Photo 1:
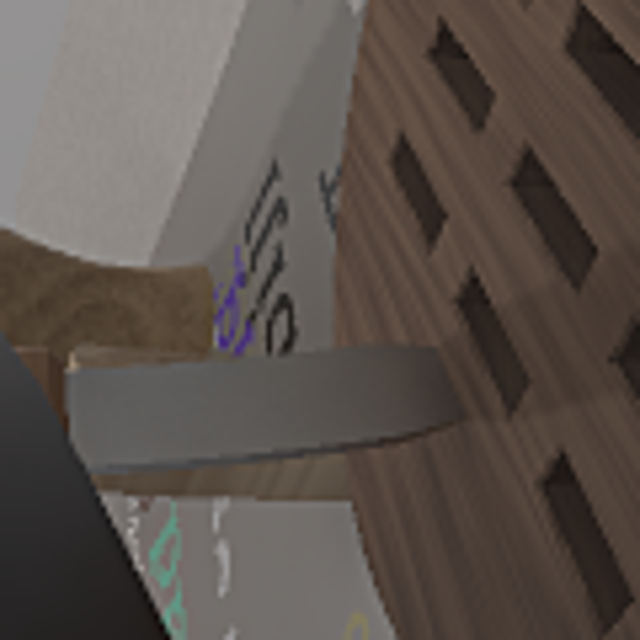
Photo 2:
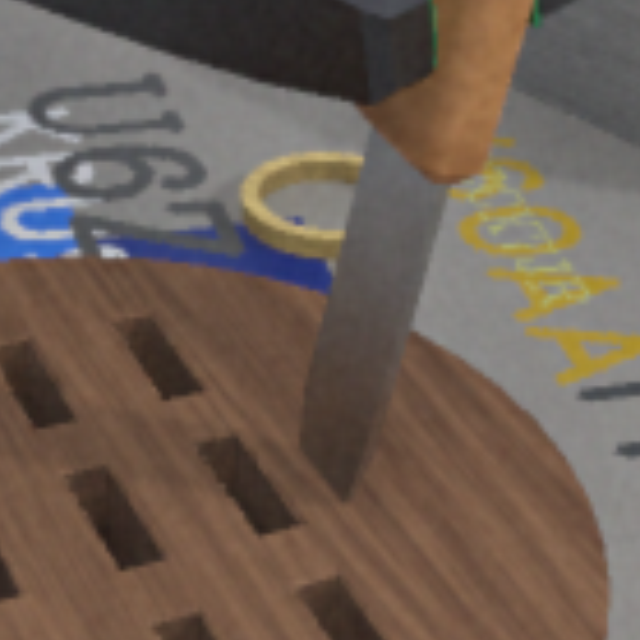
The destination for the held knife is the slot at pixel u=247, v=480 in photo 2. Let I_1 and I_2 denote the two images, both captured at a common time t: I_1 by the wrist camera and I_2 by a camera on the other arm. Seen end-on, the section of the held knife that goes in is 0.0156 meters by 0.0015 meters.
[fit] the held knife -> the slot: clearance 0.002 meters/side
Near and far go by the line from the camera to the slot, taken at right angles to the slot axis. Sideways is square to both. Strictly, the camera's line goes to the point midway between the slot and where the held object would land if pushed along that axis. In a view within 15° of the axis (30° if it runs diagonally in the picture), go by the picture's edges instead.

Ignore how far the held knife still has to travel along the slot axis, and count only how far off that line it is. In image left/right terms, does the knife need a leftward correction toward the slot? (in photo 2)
Yes
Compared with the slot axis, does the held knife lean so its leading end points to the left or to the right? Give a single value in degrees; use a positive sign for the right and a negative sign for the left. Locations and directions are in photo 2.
-10
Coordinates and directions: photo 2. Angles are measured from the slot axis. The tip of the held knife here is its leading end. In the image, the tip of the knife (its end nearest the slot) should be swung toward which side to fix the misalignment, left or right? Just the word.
right
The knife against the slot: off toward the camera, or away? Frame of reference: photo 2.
away
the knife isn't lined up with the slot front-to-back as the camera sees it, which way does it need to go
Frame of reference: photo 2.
forward, toward the camera
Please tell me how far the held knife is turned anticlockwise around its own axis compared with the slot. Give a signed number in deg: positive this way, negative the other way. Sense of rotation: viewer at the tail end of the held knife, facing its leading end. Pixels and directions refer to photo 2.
+1
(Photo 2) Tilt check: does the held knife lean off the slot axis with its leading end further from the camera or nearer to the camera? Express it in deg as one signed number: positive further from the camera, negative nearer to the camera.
-5
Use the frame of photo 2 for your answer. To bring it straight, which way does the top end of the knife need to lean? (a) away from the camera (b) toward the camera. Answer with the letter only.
b
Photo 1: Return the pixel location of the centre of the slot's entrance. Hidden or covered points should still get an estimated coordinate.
(488, 341)
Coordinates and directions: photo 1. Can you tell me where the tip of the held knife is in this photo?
(449, 382)
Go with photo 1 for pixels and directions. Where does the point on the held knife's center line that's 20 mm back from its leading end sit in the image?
(279, 405)
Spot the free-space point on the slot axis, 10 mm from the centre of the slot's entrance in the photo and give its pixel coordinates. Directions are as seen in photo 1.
(406, 341)
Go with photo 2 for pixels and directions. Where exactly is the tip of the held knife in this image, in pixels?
(323, 475)
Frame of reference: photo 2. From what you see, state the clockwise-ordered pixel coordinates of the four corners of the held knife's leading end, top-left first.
(298, 447), (304, 446), (350, 504), (344, 505)
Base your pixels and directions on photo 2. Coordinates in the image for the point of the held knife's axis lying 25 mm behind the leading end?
(372, 295)
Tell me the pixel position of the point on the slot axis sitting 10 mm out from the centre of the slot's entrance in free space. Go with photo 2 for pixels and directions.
(249, 412)
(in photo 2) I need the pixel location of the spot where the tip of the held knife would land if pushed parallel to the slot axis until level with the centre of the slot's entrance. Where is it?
(323, 477)
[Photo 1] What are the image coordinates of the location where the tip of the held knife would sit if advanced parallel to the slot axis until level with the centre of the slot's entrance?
(451, 382)
